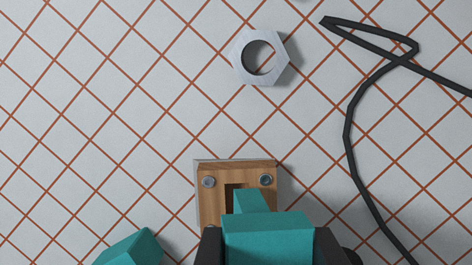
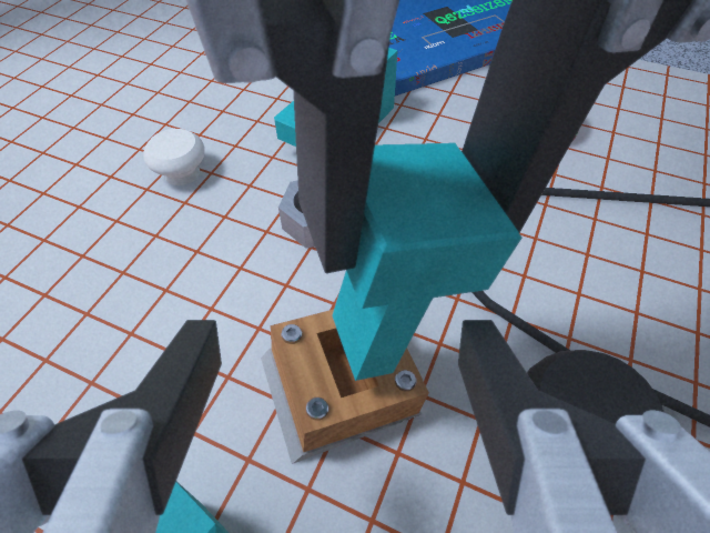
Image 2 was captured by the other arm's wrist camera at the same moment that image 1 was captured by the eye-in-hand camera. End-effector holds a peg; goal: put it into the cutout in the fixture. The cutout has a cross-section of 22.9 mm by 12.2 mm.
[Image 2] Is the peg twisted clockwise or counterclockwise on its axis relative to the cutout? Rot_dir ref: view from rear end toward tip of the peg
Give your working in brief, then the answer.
Across its tip, its midline runs from (344, 347) to (377, 341)
Matched to the cutout, that would run from (345, 348) to (376, 341)
So it's rolled about 2° clockwise
Answer: clockwise
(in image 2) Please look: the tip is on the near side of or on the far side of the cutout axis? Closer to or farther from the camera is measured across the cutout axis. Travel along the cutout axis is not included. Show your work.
Image 2: tip at (361, 344), cutout at (346, 358)
Image 1: tip at (245, 210), cutout at (237, 205)
Let g be the gap along the axis, d the offset away from image 2's camera, and s the offset to the right in image 2
s ≈ 3.4 mm
In image 2 it looks 4.8 mm out along the axis: 0.48 g + 0.88 d - 0.02 s = 4.8
In image 1 it looks 2.5 mm out along the axis: 0.36 g - 0.82 d + 0.45 s = 2.5
Solving: g = 6.8 mm, d = 1.8 mm
Answer: far side
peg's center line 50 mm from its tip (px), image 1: (264, 258)
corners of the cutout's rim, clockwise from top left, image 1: (224, 183), (248, 182), (250, 226), (226, 227)
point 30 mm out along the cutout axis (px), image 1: (237, 230)
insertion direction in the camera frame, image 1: [0.00, -0.21, 0.98]
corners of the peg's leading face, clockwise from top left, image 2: (334, 318), (365, 313), (389, 372), (356, 379)
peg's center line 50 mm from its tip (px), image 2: (409, 227)
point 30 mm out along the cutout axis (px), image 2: (356, 303)
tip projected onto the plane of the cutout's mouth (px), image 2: (358, 356)
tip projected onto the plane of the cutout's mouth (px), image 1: (245, 205)
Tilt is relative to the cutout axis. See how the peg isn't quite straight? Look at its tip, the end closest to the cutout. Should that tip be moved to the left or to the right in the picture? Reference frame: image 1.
Right
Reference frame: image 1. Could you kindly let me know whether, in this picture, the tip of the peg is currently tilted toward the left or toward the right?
The tip is tilted toward the left.
